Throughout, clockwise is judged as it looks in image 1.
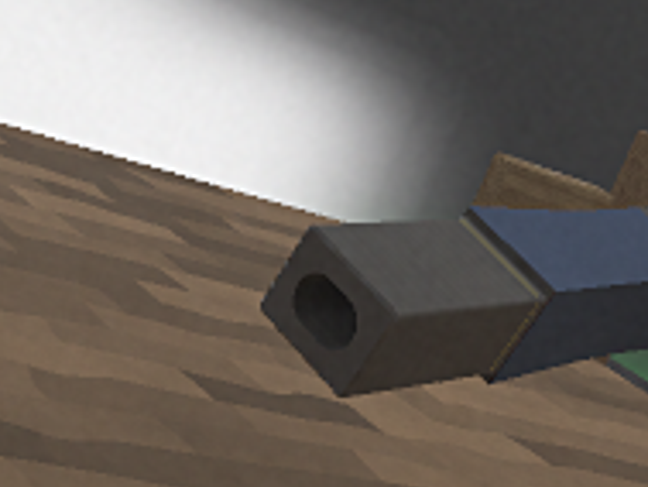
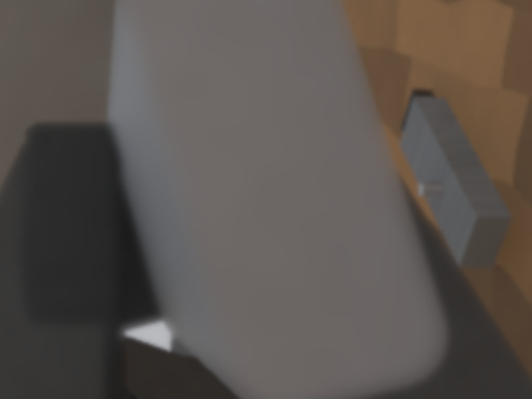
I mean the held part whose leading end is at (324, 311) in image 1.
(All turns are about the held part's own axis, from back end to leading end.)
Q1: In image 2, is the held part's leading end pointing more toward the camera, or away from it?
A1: away
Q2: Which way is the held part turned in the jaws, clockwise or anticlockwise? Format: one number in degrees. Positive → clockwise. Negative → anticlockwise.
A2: 16
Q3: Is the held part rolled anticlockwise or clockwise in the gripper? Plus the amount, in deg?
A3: 16° clockwise
